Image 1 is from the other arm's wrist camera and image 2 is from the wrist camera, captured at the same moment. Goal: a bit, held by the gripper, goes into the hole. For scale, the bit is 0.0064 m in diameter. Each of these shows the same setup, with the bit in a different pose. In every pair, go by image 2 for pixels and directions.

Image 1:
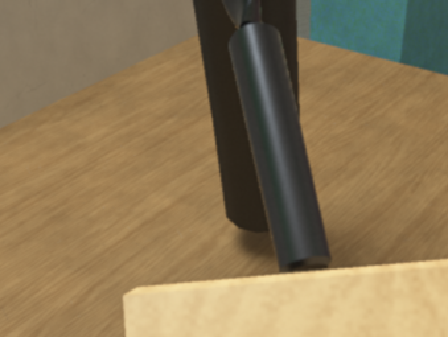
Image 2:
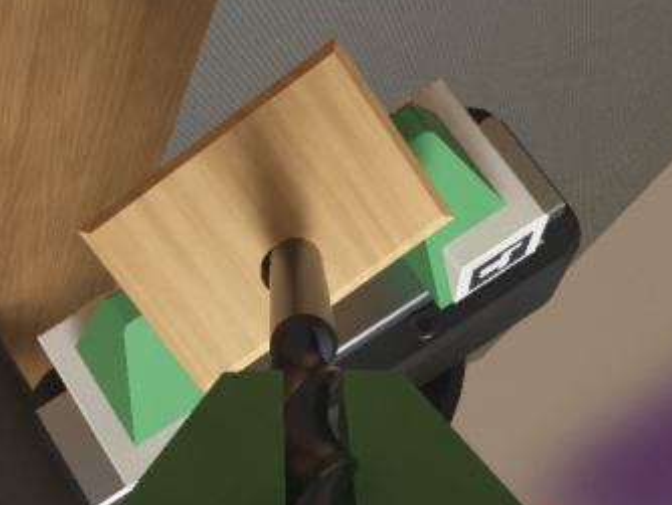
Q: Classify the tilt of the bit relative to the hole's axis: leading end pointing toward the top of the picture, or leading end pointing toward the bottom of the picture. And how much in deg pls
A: Up, 9 degrees
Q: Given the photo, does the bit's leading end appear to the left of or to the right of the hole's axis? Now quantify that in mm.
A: Right, 1.1 mm
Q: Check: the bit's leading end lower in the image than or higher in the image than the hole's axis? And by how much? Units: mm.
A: Higher, 1.5 mm
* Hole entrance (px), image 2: (287, 270)
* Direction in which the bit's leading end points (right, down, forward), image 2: [-0.04, -0.39, 0.92]

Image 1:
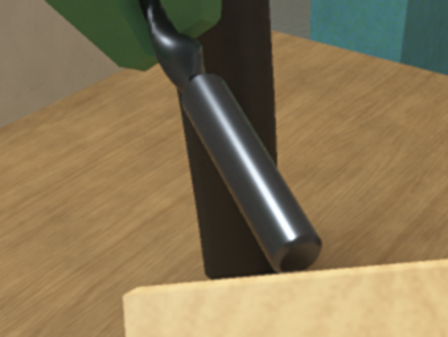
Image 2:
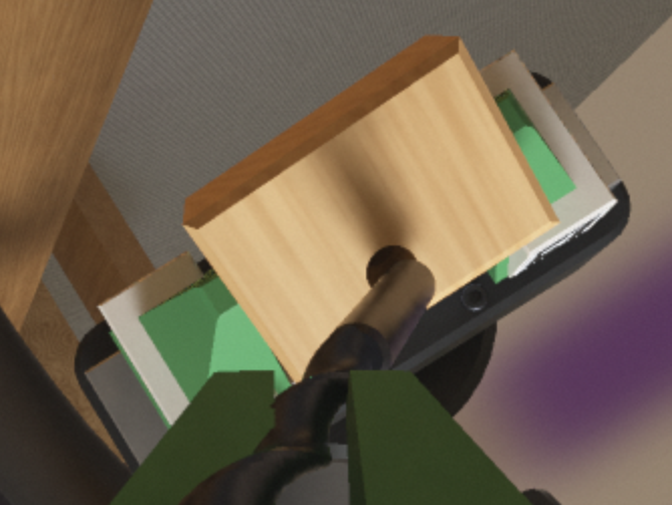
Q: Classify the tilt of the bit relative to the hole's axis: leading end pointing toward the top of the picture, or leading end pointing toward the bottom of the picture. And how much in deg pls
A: Down, 1 degree
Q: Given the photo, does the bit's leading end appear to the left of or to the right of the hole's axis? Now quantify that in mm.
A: Right, 1.5 mm
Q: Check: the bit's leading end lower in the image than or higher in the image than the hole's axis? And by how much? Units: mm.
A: Lower, 0.7 mm
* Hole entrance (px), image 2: (392, 271)
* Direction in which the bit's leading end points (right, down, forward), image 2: [0.26, -0.32, 0.91]

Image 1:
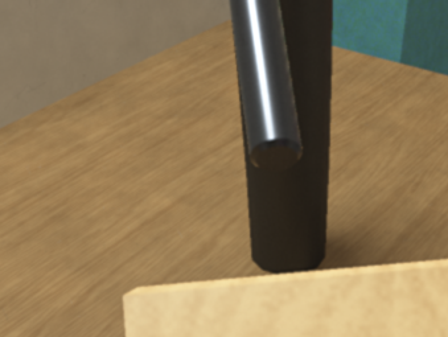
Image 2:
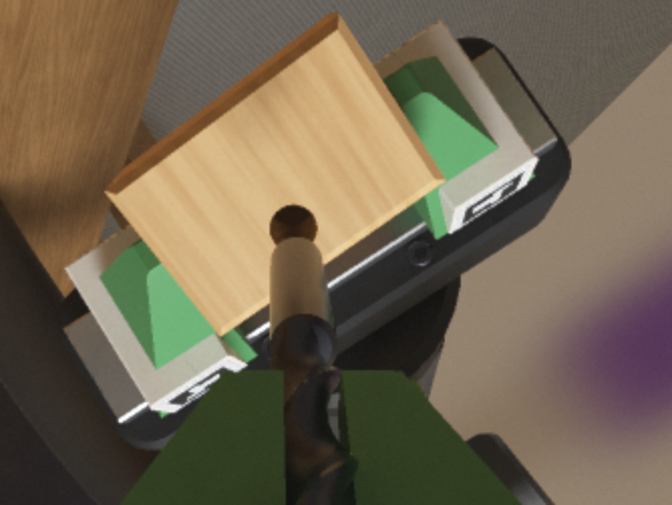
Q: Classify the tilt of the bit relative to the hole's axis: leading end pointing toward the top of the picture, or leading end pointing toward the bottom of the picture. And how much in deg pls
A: 0 degrees
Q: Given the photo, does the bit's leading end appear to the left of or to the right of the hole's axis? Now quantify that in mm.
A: 0.0 mm
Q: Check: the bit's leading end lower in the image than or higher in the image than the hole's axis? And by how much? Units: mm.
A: 0.0 mm
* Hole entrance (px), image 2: (293, 228)
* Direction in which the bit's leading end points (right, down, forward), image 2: [-0.04, -0.39, 0.92]

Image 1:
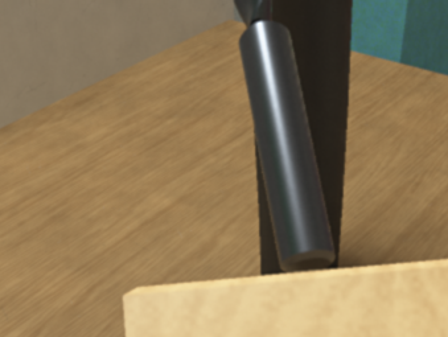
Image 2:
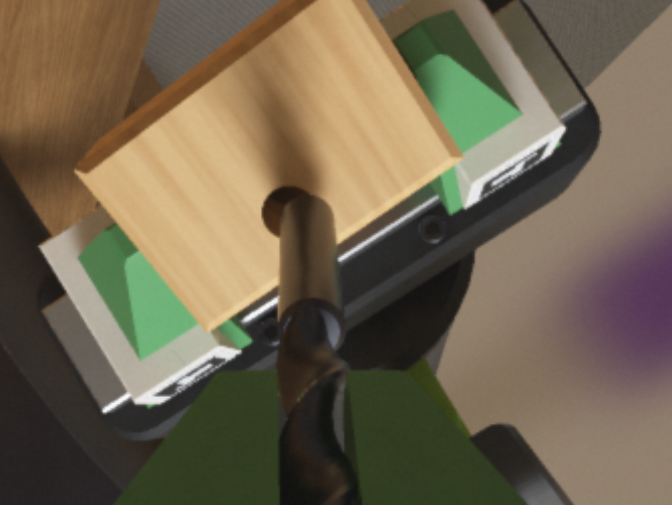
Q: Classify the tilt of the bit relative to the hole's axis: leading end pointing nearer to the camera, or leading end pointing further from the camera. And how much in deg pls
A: Nearer, 4 degrees
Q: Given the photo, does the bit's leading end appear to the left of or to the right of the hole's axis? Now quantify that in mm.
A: Right, 2.2 mm
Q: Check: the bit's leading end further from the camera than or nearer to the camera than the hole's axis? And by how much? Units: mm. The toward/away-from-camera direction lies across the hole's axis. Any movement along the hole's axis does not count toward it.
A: Further, 0.1 mm
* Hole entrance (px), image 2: (289, 213)
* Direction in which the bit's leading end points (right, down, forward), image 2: [-0.02, -0.50, 0.87]

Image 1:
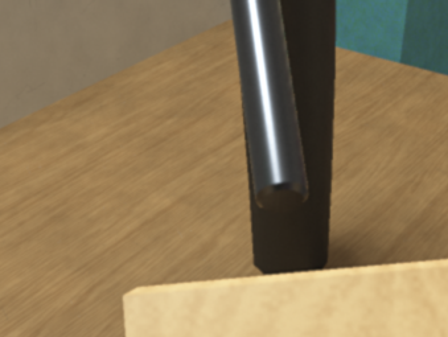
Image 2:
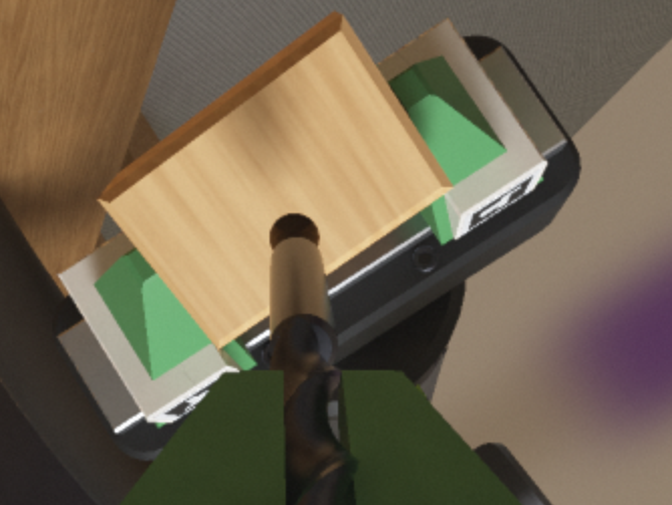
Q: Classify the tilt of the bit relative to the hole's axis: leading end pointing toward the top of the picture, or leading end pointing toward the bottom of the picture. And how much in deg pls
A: 0 degrees
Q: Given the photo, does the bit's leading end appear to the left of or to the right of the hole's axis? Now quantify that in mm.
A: 0.0 mm
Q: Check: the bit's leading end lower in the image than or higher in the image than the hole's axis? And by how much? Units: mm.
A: 0.0 mm
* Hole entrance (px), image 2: (294, 237)
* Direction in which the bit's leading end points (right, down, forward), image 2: [-0.04, -0.39, 0.92]
